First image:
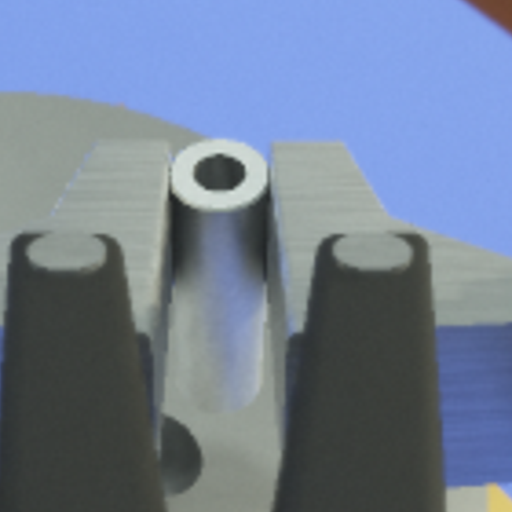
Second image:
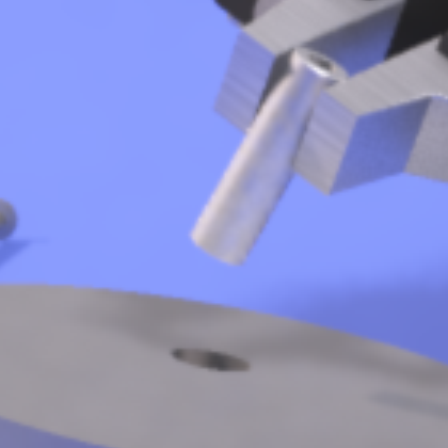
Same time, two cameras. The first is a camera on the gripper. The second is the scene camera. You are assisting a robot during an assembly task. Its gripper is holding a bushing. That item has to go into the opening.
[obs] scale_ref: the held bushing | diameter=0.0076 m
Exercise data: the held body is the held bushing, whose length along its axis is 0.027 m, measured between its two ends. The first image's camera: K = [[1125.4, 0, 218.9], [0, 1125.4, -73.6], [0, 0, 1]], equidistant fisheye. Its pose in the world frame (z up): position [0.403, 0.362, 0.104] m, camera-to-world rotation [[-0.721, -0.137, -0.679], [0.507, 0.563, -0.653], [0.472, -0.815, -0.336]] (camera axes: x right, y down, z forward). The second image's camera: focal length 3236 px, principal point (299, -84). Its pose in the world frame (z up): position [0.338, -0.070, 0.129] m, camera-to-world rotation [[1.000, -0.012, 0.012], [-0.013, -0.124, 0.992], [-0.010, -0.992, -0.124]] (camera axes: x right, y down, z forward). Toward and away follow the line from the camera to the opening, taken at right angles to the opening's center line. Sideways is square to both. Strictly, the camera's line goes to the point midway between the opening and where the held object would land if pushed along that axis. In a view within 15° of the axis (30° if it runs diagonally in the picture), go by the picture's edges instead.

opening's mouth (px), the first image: (153, 452)
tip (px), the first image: (219, 379)
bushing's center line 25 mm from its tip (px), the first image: (219, 192)
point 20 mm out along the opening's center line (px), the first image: (225, 339)
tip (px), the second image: (217, 248)
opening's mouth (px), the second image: (211, 360)
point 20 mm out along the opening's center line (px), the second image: (239, 202)
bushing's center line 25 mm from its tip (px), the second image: (314, 78)
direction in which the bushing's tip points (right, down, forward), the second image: [-0.48, 0.85, 0.22]
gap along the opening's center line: 14 mm
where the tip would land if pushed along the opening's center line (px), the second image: (198, 356)
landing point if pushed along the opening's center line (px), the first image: (170, 453)
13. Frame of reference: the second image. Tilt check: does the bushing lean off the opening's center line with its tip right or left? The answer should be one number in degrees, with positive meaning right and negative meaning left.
-18
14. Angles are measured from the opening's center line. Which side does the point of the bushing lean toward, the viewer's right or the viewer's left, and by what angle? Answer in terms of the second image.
The viewer's left, 18°
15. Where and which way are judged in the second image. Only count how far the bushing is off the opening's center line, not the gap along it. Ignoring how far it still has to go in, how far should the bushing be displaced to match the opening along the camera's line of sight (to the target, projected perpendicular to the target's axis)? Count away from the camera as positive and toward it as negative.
-1 mm
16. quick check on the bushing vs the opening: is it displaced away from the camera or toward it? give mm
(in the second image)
away from the camera, 1 mm
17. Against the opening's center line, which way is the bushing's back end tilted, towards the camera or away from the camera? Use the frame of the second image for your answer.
towards
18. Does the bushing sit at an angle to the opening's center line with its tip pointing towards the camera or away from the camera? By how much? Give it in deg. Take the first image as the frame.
away, 11°
